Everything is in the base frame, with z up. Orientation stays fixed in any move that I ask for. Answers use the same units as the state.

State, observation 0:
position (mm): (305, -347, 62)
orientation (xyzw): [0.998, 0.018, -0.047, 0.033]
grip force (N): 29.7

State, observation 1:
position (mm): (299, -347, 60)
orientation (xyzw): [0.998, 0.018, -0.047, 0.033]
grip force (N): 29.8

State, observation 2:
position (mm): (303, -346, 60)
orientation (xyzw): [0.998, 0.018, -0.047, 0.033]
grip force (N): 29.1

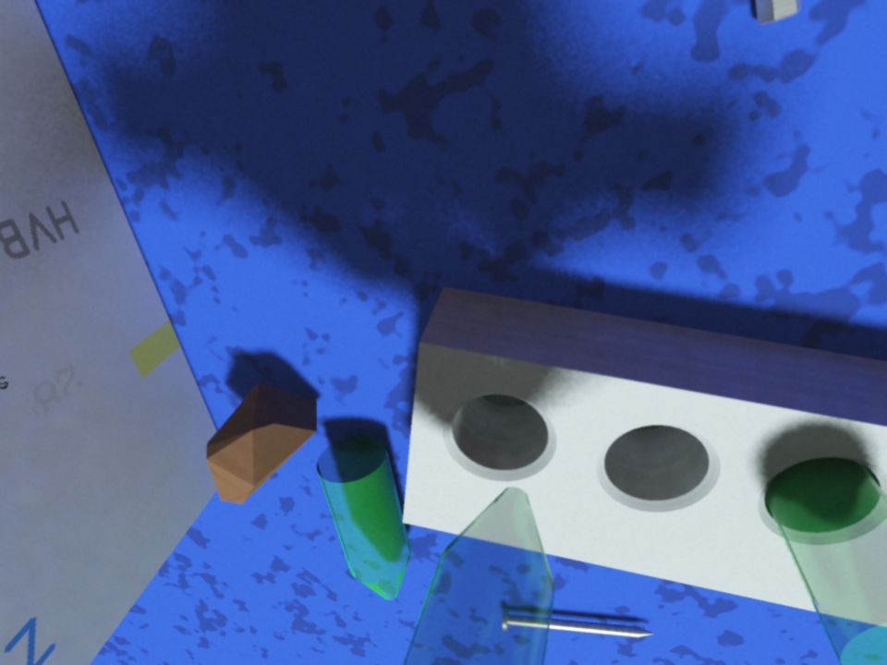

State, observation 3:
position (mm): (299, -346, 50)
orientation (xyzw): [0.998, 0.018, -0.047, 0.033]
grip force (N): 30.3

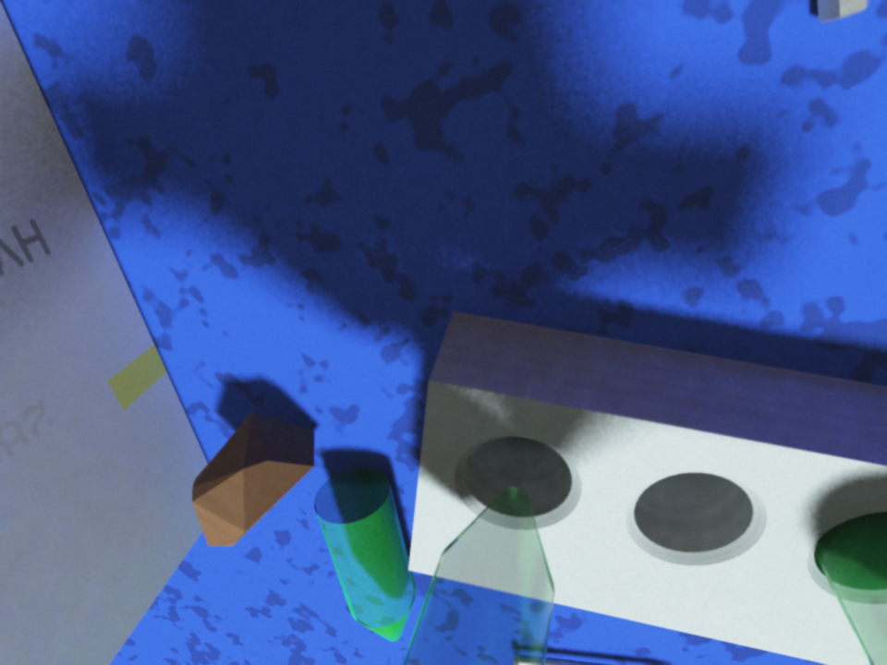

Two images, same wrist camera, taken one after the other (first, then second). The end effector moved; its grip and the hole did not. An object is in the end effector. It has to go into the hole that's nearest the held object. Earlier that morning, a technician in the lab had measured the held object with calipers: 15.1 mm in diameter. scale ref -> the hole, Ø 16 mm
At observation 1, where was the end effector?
(299, -347, 60)

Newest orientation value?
[0.998, 0.018, -0.047, 0.033]

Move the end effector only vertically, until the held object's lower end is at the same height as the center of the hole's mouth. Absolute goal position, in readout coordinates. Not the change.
(299, -346, 50)

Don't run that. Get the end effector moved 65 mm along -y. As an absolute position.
(299, -411, 50)
